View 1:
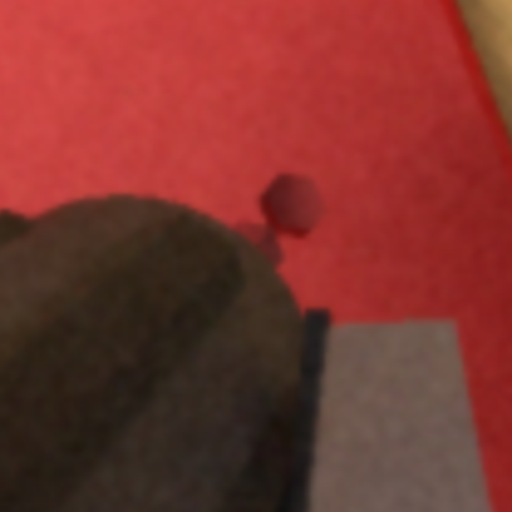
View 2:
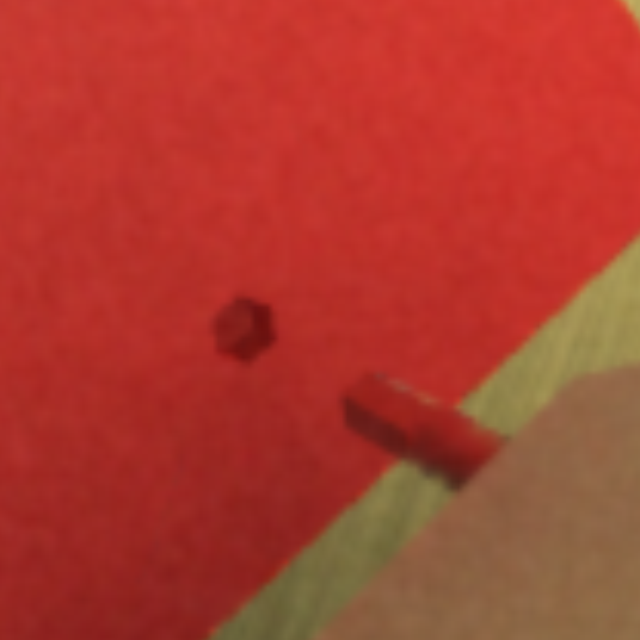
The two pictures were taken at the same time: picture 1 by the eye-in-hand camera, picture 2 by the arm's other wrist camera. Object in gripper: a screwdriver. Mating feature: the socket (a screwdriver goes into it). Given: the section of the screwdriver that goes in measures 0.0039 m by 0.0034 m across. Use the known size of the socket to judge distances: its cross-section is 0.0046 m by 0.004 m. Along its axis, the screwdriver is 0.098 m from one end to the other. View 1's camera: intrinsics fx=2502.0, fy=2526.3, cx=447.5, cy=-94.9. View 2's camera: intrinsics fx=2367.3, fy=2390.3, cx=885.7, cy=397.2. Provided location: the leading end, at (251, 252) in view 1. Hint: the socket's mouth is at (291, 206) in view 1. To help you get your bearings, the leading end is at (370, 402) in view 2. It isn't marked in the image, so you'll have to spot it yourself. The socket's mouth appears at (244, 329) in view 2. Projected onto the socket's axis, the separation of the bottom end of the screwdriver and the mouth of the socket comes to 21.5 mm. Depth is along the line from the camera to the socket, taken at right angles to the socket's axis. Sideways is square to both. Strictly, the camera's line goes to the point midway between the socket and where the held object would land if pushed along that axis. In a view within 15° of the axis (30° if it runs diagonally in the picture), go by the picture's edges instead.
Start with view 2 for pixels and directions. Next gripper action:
It's lined up and straight, so push it straight in.
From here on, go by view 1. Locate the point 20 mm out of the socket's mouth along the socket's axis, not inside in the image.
(252, 250)
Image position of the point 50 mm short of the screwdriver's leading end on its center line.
(74, 449)
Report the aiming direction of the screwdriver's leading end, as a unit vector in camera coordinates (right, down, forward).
[0.05, -0.01, 1.00]
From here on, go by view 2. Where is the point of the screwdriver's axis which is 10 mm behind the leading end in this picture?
(439, 442)
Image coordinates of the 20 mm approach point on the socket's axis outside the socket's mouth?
(358, 394)
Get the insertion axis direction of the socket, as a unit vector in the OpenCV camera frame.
[-0.55, -0.21, 0.81]
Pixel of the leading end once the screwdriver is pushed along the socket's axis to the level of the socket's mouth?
(246, 331)
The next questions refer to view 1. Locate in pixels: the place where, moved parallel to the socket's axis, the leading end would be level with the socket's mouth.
(294, 205)
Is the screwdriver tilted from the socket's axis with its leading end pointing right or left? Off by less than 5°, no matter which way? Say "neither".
neither
